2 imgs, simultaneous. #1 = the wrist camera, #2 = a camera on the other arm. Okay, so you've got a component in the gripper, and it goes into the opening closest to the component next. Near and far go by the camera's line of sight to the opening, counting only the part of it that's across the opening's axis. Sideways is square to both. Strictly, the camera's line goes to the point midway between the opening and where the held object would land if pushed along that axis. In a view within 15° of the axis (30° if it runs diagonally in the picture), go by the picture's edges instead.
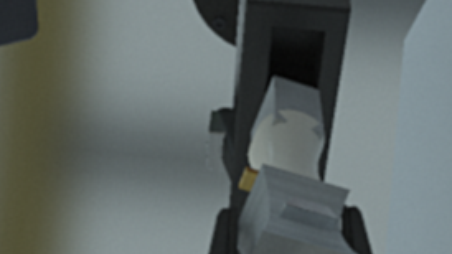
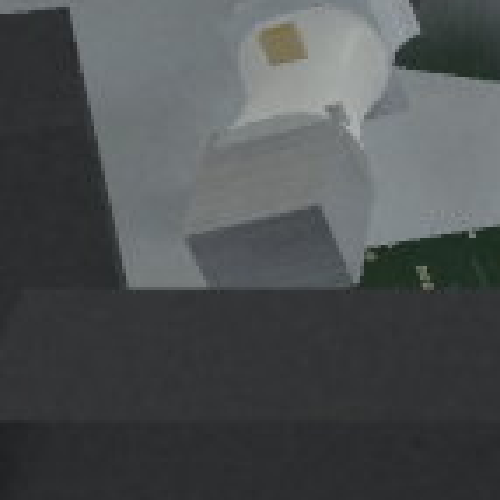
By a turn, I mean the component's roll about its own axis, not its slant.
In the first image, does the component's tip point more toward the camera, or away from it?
away
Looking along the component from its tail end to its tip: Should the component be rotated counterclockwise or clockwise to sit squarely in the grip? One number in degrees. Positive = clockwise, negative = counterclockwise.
-21.4
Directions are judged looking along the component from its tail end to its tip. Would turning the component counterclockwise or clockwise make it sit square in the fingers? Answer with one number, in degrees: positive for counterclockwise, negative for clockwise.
21.4
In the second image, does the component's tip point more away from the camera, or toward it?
toward
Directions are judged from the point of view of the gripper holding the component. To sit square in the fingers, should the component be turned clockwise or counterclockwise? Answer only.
counterclockwise
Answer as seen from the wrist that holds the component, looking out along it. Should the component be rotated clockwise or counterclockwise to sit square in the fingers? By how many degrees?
21.4° counterclockwise
